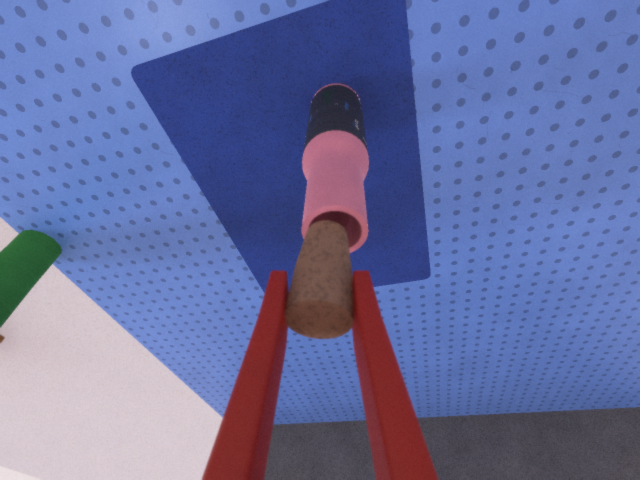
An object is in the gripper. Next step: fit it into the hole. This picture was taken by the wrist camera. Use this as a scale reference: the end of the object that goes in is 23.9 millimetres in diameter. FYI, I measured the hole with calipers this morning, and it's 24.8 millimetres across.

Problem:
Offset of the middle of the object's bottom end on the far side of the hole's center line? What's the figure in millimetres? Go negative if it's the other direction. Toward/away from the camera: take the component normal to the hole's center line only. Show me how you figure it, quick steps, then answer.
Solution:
Leading end at (326, 236), hole at (334, 232)
Gap along the axis ≈ 1.9 mm
Pushed straight in, it lands at (326, 233)
Its miss has a component of 1.4 px away from the camera
Scale that way ≈ 1.62 px/mm
Offset = 1.4 / 1.62 = 0.9 mm
Final answer: 0.9
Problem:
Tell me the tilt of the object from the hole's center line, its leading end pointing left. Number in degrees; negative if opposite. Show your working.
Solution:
Leading end at (326, 236)
30 mm back along its center line: (321, 288)
If it were straight, that would be at (325, 287)
The difference has a component of 3.4 px left
At about 2.53 px/mm, that's 3.4 / 2.53 = 1.3 mm
Its tail end leans asin(1.3 / 30) = 2° that way, so its leading end points right
Final answer: -2
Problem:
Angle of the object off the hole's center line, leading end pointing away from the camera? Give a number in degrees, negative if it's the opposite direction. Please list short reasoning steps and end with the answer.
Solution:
If it were straight, the object would be seen about 42° from end-on
It's seen about 43° from end-on
Its tail end leans 43 - 42 = 1° away from the camera, so its leading end points toward the camera
Final answer: -1
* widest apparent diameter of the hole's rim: 54 px
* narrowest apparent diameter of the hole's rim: 40 px
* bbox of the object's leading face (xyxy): [306, 220, 347, 250]
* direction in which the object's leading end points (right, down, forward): [0.08, -0.69, 0.72]
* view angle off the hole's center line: 41°
